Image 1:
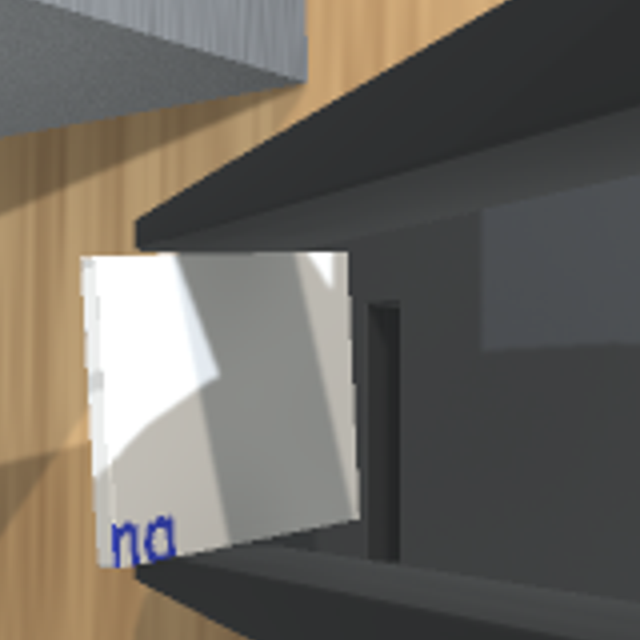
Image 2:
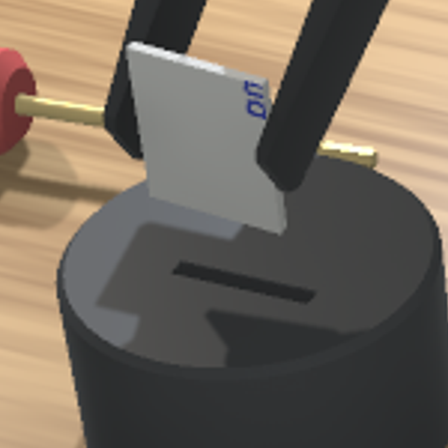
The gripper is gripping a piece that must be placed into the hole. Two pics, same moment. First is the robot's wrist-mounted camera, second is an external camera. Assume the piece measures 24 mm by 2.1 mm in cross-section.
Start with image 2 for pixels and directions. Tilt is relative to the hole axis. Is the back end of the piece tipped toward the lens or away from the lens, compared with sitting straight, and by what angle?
Toward the lens, 8°

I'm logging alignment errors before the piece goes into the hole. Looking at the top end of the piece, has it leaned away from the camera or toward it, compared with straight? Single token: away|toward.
toward

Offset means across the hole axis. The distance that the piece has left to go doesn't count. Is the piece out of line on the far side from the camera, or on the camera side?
On the far side from the camera, 4.4 mm.

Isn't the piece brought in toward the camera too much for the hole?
No

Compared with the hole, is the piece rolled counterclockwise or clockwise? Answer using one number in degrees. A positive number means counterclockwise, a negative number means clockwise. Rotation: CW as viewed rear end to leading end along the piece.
0

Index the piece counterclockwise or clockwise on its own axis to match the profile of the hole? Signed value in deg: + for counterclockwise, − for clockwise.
0
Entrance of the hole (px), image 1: (382, 434)
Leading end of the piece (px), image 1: (344, 385)
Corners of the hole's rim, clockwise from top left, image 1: (367, 304), (398, 302), (398, 566), (367, 564)
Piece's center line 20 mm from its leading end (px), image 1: (199, 402)
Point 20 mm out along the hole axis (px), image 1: (272, 435)
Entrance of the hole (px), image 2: (244, 282)
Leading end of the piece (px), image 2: (218, 212)
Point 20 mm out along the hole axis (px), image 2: (228, 182)
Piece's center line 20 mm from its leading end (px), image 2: (205, 120)
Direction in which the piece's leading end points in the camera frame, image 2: [-0.02, 0.68, 0.74]
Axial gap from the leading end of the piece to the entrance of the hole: 11.5 mm
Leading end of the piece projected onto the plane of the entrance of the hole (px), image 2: (227, 269)
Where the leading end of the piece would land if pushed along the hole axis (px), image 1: (404, 387)

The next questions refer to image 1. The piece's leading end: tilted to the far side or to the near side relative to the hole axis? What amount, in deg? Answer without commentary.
6 deg to the near side
